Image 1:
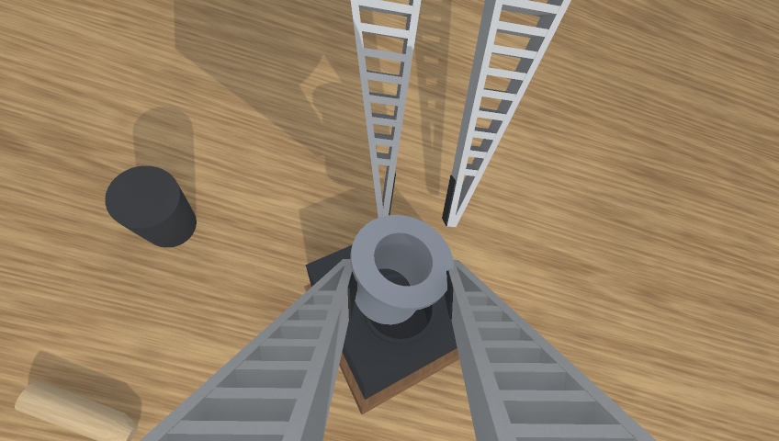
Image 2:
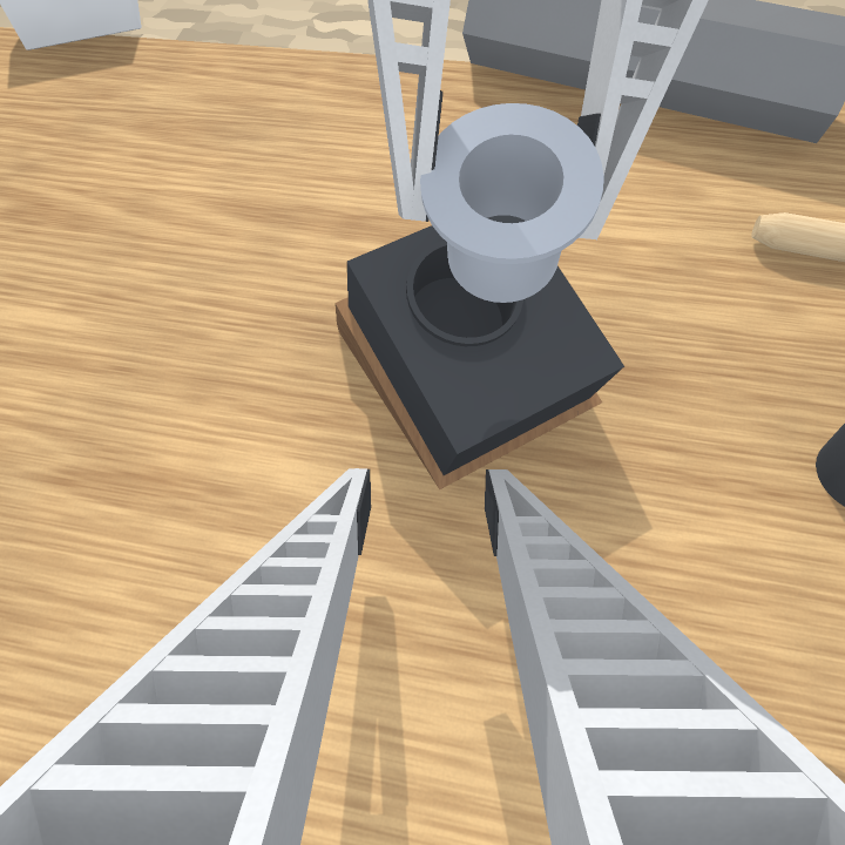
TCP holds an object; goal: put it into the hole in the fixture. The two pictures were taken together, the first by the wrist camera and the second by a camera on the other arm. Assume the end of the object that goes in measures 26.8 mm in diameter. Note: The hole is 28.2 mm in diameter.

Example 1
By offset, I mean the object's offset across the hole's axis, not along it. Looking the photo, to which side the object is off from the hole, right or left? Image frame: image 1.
Left

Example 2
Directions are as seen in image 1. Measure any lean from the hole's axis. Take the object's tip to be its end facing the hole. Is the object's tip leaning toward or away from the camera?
It's leaning toward the camera.

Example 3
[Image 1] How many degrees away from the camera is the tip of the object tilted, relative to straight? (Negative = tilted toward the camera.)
-2°

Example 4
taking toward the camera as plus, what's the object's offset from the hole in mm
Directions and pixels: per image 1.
+2 mm

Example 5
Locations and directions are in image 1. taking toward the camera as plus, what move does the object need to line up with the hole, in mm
-2 mm

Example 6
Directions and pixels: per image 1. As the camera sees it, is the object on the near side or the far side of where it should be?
the near side

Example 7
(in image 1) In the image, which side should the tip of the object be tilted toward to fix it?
Right

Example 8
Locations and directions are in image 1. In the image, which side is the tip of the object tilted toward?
Left

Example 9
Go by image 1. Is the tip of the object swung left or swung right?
It's swung left.
